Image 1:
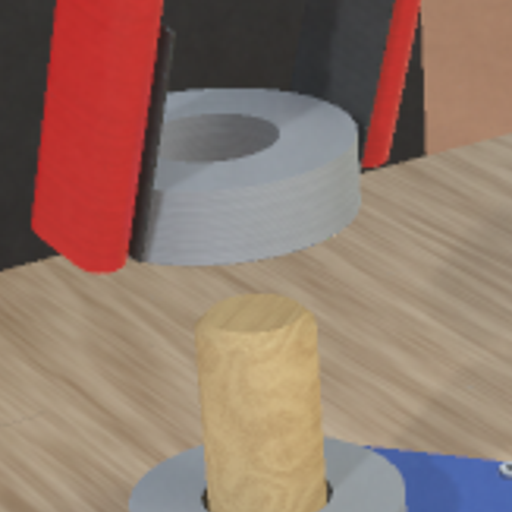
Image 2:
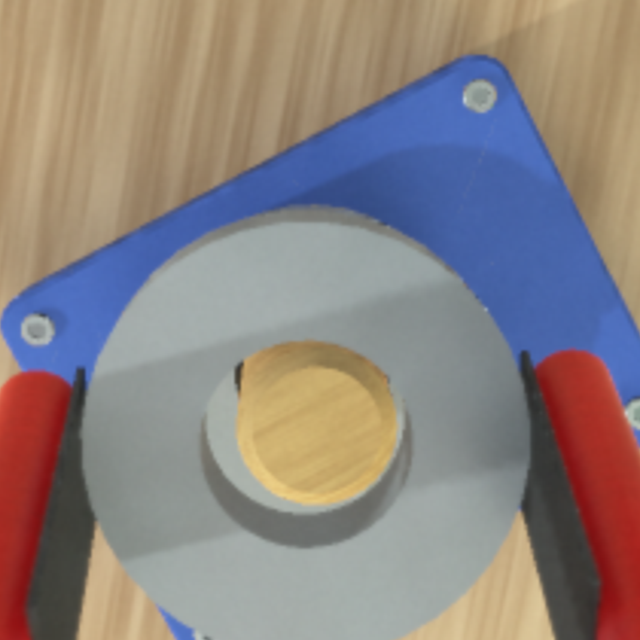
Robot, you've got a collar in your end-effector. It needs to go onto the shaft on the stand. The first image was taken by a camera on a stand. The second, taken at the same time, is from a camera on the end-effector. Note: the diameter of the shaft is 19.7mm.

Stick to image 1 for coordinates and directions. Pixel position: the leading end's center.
[216, 210]

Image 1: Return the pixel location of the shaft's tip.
[254, 313]

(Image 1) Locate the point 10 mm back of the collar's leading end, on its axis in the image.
[211, 150]

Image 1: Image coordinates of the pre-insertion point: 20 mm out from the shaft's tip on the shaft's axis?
[245, 194]

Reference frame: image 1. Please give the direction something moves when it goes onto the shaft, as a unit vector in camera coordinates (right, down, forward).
[0.04, 0.87, 0.50]

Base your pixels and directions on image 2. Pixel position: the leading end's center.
[304, 417]

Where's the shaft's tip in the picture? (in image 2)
[317, 430]

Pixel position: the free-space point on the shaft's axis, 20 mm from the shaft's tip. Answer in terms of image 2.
[321, 475]

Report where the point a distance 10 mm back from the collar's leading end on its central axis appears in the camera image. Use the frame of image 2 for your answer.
[306, 440]

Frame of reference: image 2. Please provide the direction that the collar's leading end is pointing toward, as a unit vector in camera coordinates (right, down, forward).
[-0.02, -0.16, 0.99]

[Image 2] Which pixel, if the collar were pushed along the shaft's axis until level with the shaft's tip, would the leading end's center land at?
[303, 385]

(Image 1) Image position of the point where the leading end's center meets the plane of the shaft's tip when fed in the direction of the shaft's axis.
[223, 307]

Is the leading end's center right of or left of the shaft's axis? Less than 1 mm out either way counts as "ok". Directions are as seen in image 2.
left

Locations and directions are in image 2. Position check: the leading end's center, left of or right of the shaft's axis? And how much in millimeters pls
1.7 mm left

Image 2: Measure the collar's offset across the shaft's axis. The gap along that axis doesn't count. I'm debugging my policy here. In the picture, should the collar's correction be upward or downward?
Downward

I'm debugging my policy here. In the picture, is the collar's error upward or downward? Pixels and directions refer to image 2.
Upward

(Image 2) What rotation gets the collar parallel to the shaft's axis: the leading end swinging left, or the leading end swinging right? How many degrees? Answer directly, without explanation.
0°

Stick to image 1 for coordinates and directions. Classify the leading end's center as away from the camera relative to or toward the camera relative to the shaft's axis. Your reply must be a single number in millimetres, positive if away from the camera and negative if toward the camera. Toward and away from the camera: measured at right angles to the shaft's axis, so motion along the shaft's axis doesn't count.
3.3
